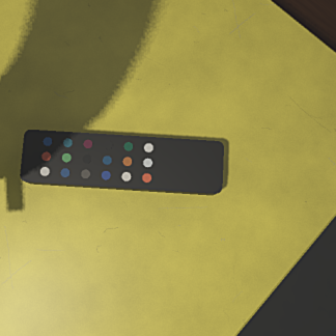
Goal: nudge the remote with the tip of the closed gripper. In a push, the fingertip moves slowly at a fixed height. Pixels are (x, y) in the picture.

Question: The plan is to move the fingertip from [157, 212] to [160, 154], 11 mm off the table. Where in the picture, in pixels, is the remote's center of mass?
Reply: [122, 163]

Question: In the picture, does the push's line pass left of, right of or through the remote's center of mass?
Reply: Right of it

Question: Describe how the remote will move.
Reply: It slides, and turns counterclockwise by about 20° (seen from above).
